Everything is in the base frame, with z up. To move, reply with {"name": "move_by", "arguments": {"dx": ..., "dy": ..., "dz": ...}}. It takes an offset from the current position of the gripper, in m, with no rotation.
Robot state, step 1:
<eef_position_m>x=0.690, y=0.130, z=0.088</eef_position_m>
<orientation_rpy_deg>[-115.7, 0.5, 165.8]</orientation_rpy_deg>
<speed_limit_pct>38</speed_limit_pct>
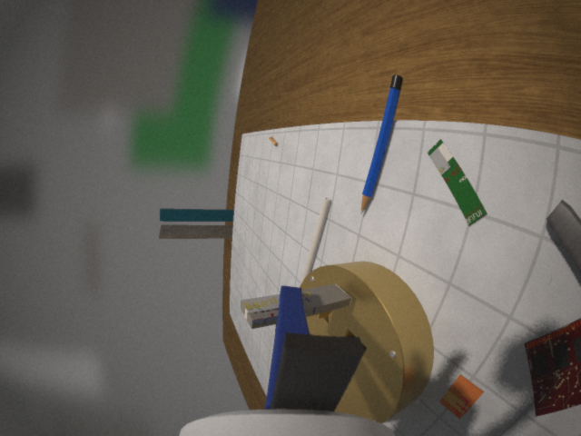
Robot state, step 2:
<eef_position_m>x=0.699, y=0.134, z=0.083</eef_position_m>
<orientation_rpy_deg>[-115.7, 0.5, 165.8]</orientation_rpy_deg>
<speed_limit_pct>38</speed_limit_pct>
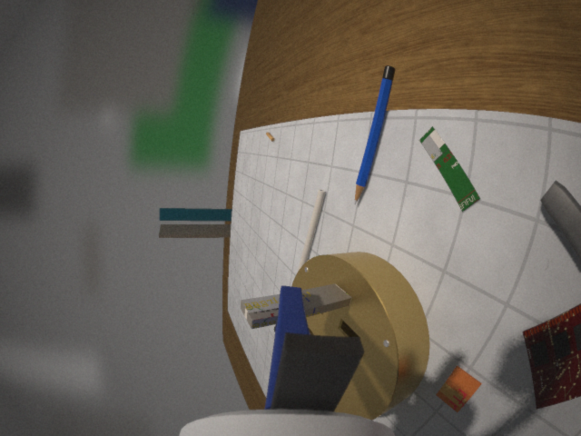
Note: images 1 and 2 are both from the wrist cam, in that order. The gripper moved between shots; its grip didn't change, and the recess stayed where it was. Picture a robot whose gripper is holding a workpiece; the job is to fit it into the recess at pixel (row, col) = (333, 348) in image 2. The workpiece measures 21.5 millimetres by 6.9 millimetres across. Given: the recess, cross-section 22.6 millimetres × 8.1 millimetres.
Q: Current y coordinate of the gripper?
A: 0.134 m
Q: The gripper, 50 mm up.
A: {"name": "move_by", "arguments": {"dx": 0.000, "dy": 0.000, "dz": 0.050}}
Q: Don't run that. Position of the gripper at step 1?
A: x=0.690, y=0.130, z=0.088
